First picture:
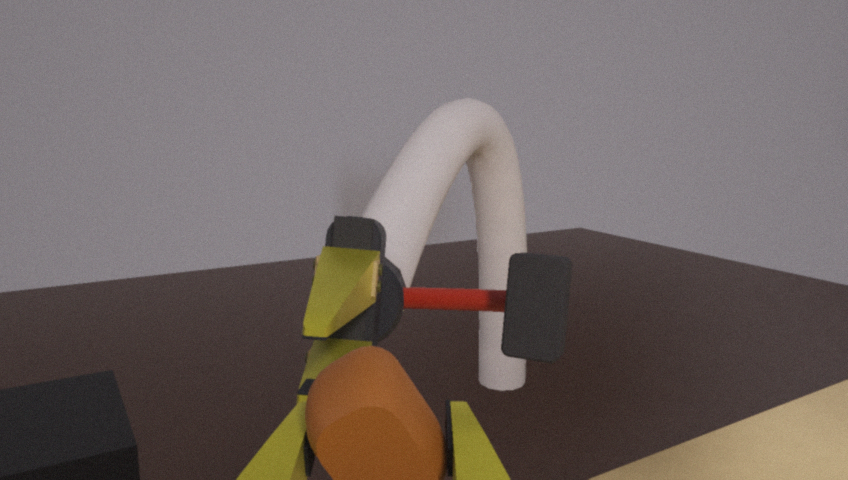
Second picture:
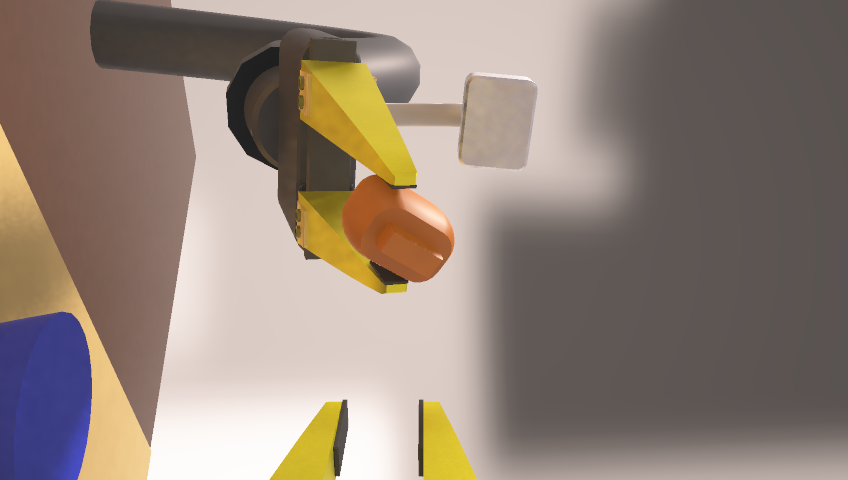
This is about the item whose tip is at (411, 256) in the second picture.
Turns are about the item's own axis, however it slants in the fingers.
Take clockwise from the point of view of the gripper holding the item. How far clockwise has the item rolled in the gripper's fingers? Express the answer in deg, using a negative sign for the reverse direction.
-31
